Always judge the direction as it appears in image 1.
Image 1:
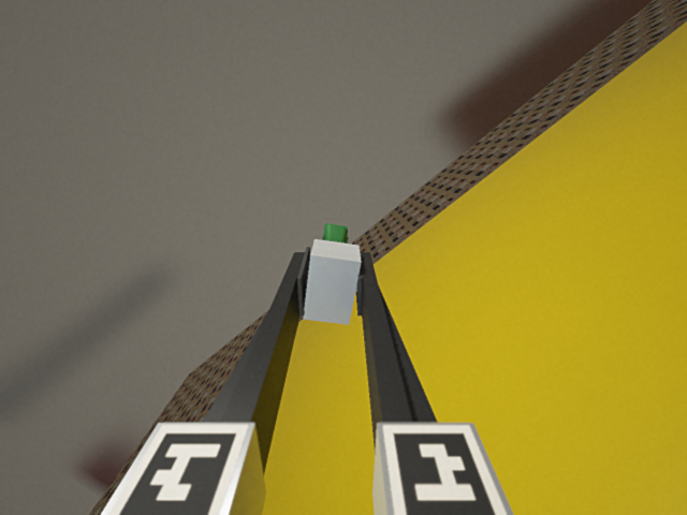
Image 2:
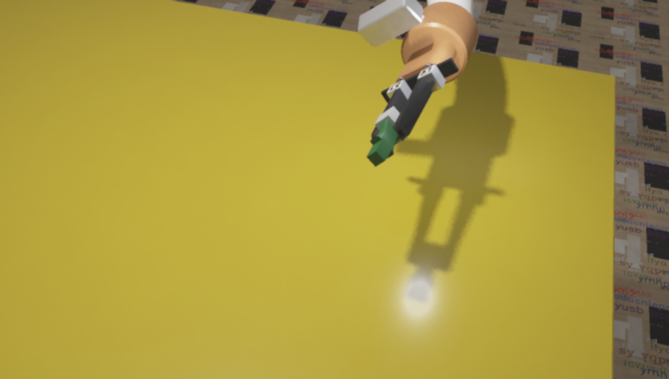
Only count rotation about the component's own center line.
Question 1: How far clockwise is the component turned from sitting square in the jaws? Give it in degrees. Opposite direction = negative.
8.6
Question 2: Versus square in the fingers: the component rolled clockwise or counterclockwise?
clockwise
